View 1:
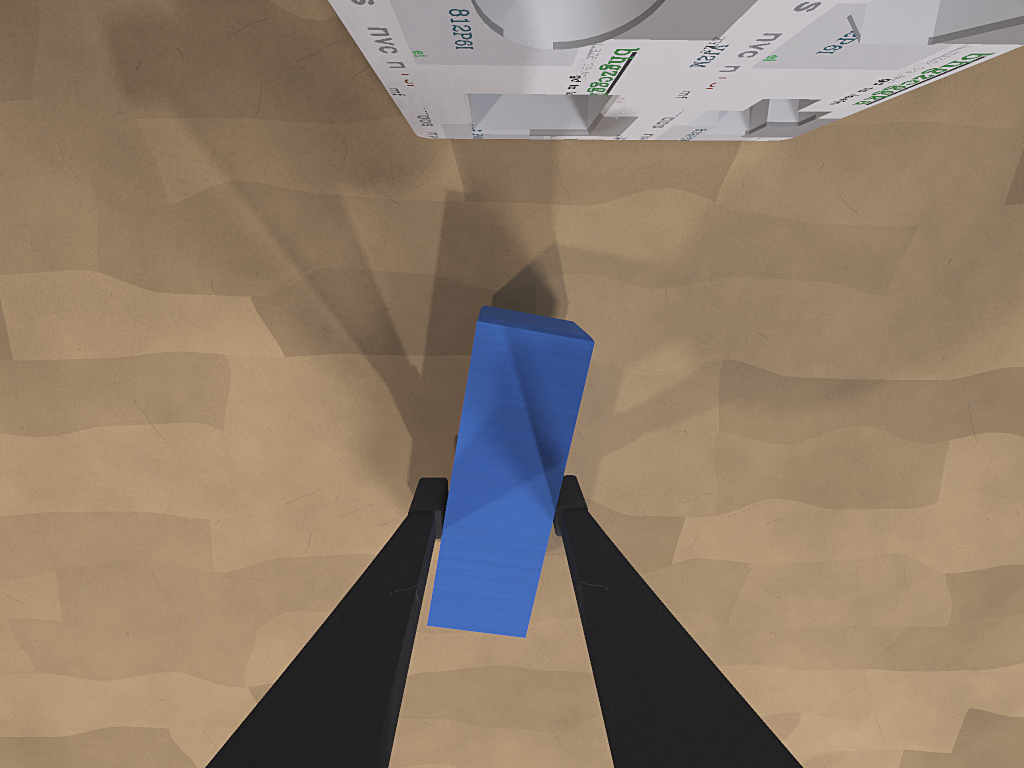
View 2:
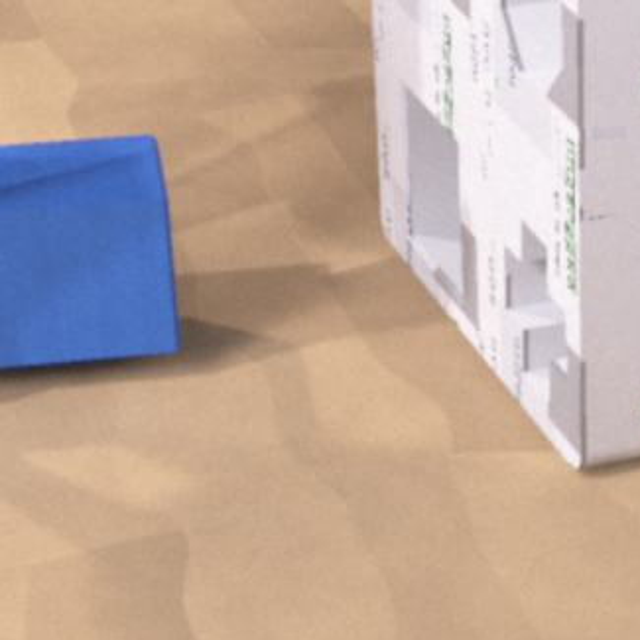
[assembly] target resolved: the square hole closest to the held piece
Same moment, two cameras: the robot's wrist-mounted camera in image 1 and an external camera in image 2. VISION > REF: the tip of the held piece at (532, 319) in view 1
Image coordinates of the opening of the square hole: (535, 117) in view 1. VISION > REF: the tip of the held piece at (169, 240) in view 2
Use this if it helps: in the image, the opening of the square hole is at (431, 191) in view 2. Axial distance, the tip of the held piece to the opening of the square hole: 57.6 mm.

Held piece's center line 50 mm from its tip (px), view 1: (505, 460)
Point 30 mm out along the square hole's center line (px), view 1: (534, 228)
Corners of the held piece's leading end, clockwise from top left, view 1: (484, 305), (573, 321), (590, 336), (482, 317)
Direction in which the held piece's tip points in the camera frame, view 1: [0.18, -0.95, -0.26]
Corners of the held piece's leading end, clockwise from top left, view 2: (157, 140), (168, 201), (181, 343), (169, 277)
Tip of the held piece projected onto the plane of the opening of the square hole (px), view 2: (431, 200)
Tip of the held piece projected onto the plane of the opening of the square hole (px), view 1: (534, 119)
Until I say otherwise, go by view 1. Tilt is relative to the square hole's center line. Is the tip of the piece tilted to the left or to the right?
The tip is tilted to the right.
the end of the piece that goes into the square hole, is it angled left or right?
right
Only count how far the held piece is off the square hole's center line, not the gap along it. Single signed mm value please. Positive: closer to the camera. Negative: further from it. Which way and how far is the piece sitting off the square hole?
-2
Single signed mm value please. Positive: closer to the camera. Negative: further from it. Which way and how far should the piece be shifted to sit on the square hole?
2
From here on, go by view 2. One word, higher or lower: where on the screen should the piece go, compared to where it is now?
higher
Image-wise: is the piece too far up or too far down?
Too far down
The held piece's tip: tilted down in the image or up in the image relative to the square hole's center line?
Down
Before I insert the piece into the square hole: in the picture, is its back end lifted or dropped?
Lifted
